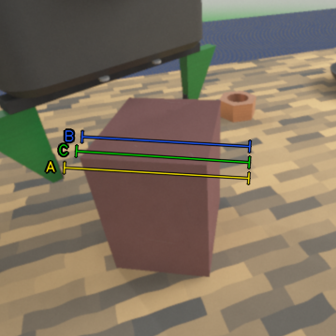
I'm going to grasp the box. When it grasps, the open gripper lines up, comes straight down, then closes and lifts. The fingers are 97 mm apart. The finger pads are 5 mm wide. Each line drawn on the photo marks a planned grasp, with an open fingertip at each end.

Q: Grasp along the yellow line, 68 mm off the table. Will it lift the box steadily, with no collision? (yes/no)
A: yes
